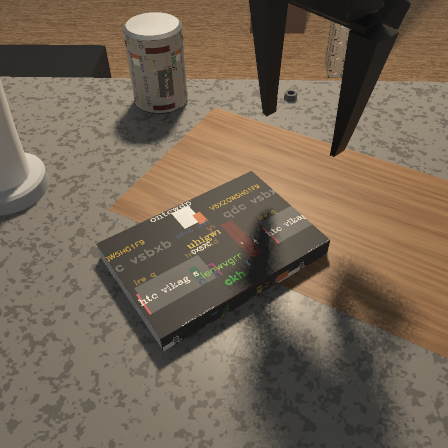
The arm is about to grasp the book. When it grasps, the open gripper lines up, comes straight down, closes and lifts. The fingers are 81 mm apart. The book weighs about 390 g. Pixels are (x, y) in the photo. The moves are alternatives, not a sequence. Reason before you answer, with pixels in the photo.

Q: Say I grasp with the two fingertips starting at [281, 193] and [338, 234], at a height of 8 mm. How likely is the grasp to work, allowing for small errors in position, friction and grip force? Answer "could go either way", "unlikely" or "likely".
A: Way in: clear.
Between the pads: nothing. They close 6 mm to the side of it.
Answer: unlikely

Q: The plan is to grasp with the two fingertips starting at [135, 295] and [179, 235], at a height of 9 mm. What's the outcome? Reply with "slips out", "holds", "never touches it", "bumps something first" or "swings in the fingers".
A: Way in: a finger hits the book at [139, 290].
Answer: bumps something first
